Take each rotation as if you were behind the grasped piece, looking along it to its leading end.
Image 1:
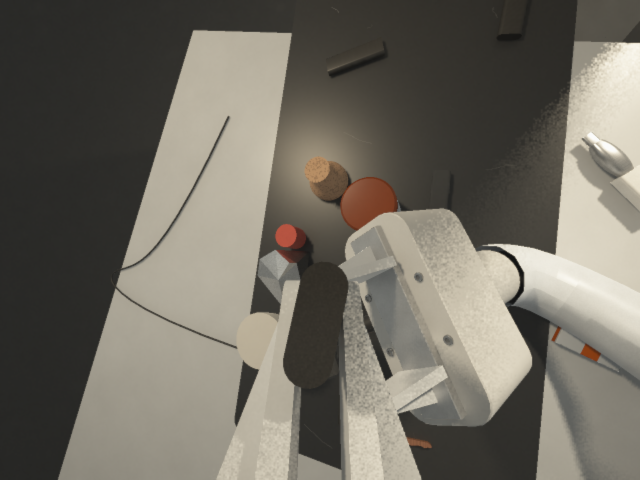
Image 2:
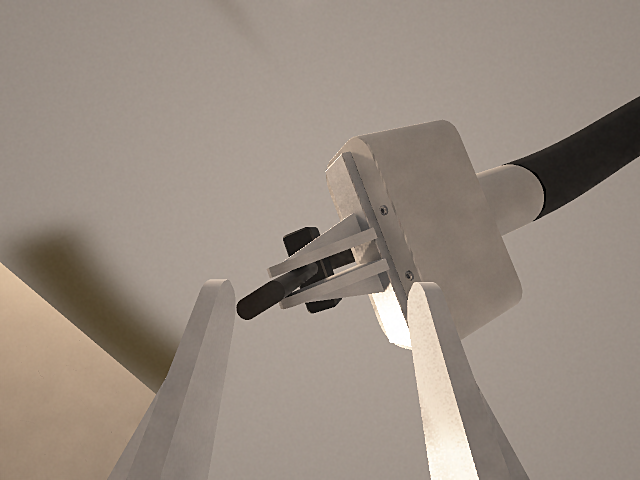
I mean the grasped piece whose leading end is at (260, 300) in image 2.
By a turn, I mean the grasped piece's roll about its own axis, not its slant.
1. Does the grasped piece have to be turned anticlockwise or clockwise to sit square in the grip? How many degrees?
anticlockwise, 12°
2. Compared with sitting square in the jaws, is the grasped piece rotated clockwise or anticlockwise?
clockwise
